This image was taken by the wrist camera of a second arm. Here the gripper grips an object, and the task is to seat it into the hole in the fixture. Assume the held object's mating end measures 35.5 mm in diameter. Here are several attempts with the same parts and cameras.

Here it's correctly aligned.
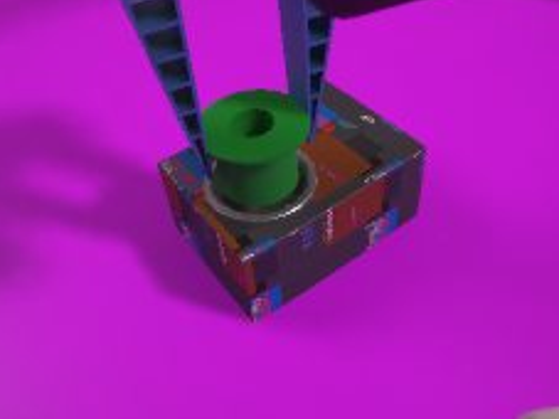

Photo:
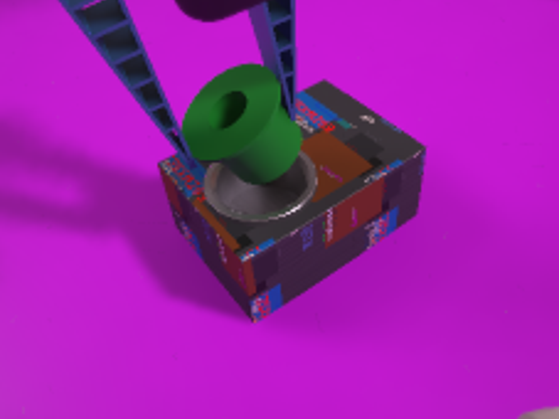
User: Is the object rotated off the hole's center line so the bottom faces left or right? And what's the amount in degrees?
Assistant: Right, 26 deg
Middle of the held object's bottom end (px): (266, 149)
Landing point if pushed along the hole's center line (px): (268, 167)

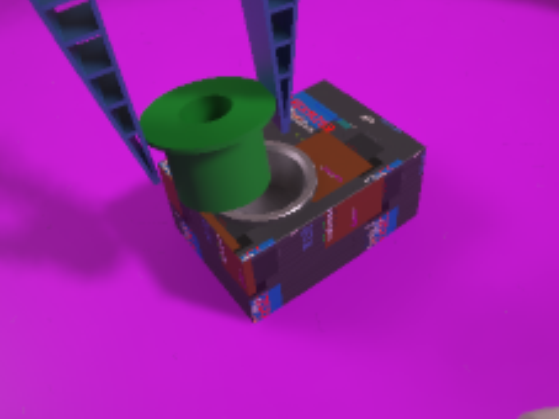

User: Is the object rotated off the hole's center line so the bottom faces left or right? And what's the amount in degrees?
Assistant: Right, 3 deg
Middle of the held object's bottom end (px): (223, 181)
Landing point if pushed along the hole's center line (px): (233, 234)

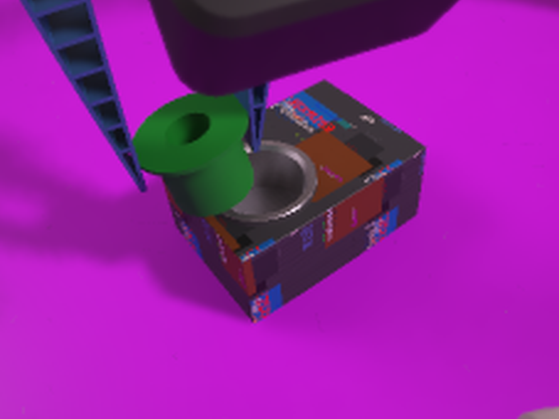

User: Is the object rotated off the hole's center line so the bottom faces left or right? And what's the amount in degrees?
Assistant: Right, 10 deg
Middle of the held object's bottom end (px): (213, 184)
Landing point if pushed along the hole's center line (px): (217, 203)

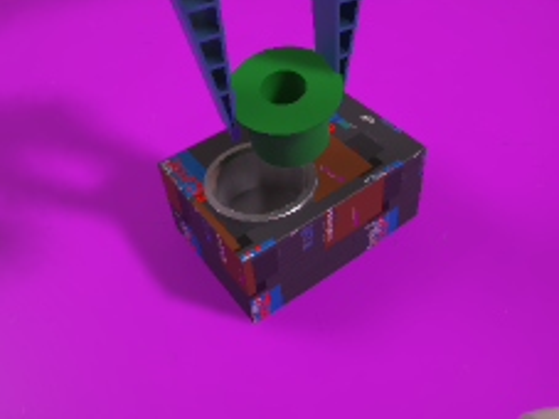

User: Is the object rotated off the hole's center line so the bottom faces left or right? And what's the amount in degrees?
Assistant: Right, 2 deg
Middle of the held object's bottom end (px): (289, 134)
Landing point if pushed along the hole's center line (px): (291, 158)

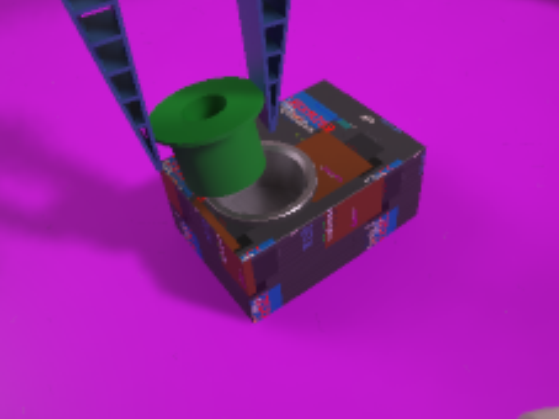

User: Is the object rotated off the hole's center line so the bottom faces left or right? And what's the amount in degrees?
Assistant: Right, 7 deg
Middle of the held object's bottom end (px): (225, 169)
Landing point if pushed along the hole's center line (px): (229, 194)
